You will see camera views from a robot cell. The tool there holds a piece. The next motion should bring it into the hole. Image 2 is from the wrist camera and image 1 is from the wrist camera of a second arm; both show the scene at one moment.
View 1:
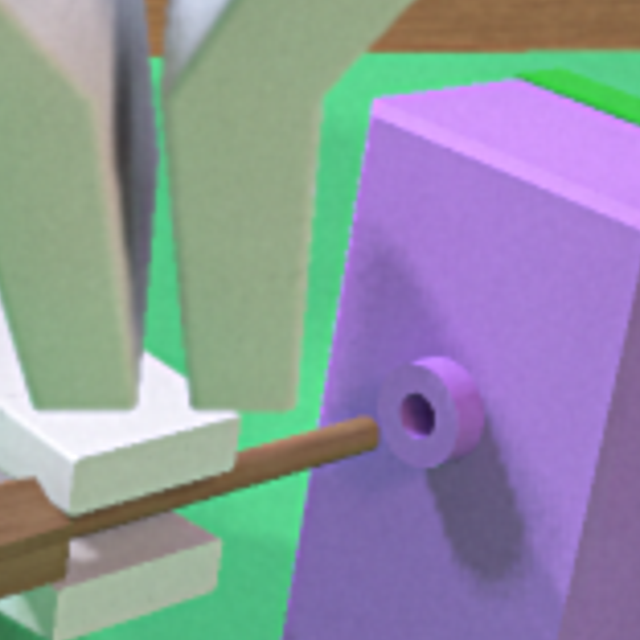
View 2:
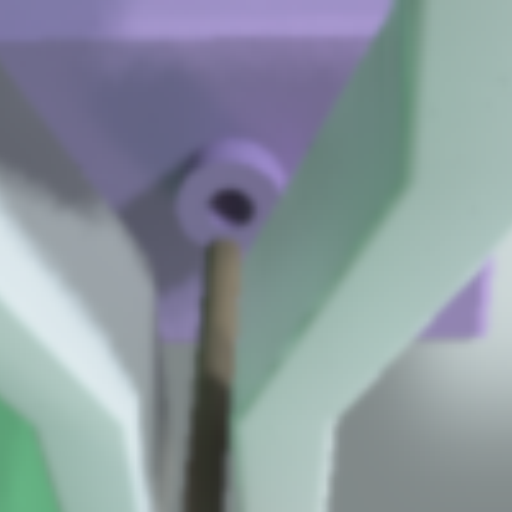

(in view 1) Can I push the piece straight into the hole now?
Yes. It's lined up and straight, so slide it straight in.
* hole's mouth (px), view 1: x=417, y=416
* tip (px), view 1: x=367, y=433
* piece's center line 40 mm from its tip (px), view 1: x=95, y=512
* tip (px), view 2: x=223, y=252
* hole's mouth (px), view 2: x=230, y=208
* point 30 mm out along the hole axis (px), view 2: x=219, y=381
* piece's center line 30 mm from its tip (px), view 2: x=209, y=437
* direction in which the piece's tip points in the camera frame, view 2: [0.01, -0.76, 0.65]
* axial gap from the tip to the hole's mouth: 8.3 mm
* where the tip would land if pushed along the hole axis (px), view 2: x=226, y=208
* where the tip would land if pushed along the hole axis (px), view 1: x=416, y=419
